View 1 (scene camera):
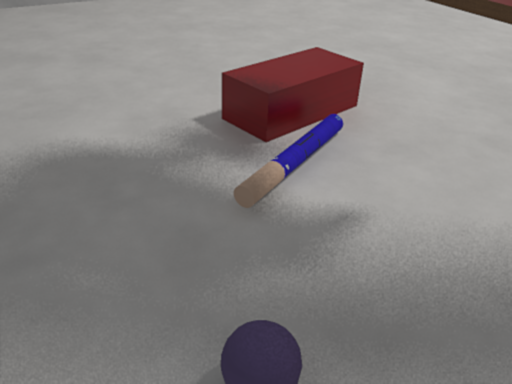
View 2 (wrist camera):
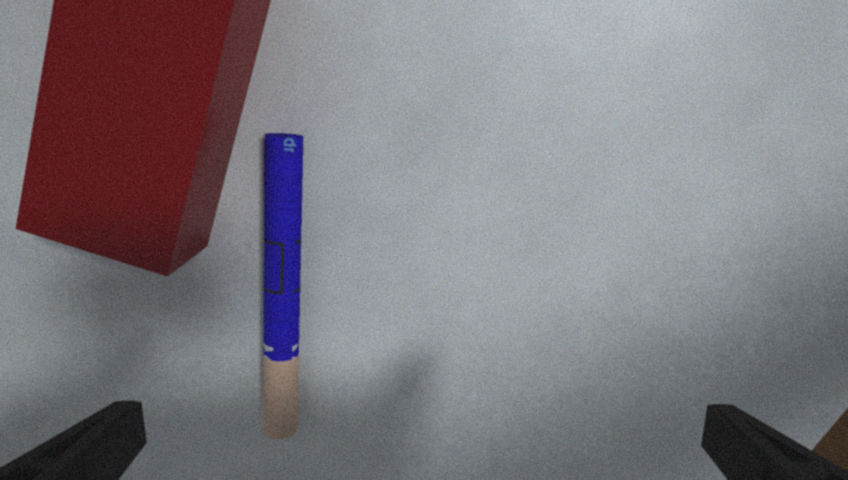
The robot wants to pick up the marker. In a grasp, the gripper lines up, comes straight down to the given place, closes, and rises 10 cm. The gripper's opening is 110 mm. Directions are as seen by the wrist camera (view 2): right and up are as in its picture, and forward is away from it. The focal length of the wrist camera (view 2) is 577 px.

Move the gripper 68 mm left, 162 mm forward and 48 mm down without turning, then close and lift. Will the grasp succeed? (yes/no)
yes

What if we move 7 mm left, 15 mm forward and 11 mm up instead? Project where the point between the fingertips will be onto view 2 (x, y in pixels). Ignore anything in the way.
[391, 350]

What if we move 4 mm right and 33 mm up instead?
[444, 256]
